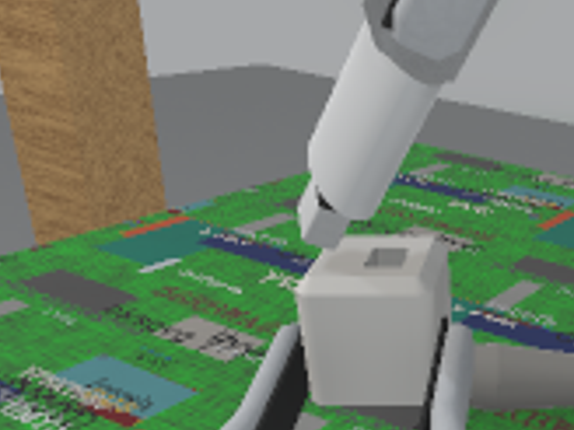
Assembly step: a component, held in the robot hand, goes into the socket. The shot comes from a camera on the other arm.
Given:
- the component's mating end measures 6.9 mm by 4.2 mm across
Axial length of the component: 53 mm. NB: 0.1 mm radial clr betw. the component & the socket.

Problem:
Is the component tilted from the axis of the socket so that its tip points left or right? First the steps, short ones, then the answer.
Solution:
Tip at (316, 229)
20 mm back along its center line: (385, 87)
If it were straight, that would be at (291, 50)
The difference has a component of 89.6 px right
At about 9.59 px/mm, that's 89.6 / 9.59 = 9.3 mm
Its back end leans asin(9.3 / 20) = 28° that way, so its tip points left
=> Left
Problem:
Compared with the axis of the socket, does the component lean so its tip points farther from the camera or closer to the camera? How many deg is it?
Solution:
Farther, 19 degrees
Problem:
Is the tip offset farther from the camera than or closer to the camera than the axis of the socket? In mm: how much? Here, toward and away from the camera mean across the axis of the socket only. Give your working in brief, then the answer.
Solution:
Tip at (316, 229), socket at (387, 257)
Gap along the axis ≈ 3.3 mm
Pushed straight in, it lands at (319, 255)
Its miss has a component of 6.9 px farther from the camera
Scale that way ≈ 2.78 px/mm
Offset = 6.9 / 2.78 = 2.5 mm
=> Farther, 2.5 mm
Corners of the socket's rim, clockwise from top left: (374, 247), (410, 247), (400, 267), (363, 267)
